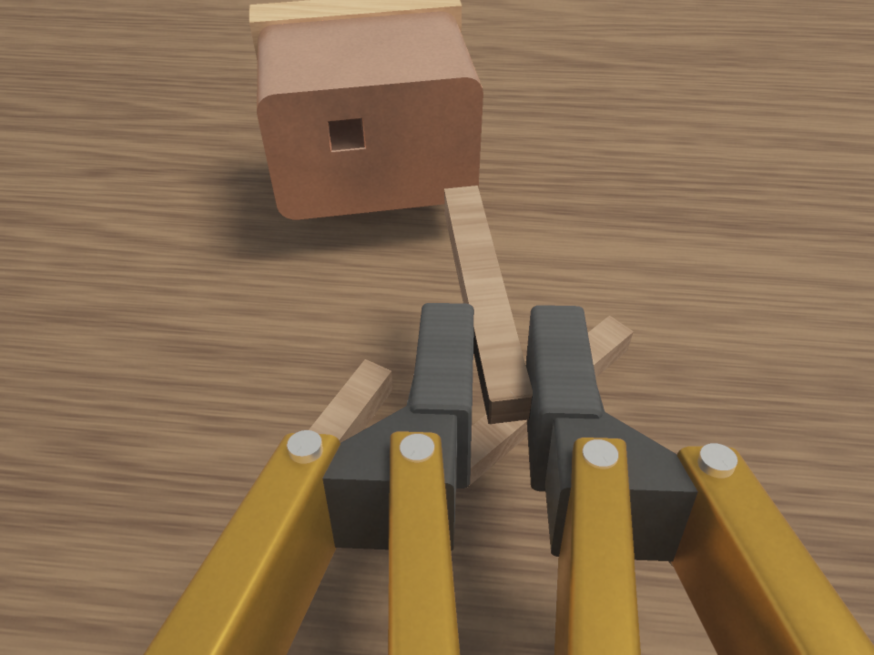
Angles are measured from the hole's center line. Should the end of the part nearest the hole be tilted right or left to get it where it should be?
left
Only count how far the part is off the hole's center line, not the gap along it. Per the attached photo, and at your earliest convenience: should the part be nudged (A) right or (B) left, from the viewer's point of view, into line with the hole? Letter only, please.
B
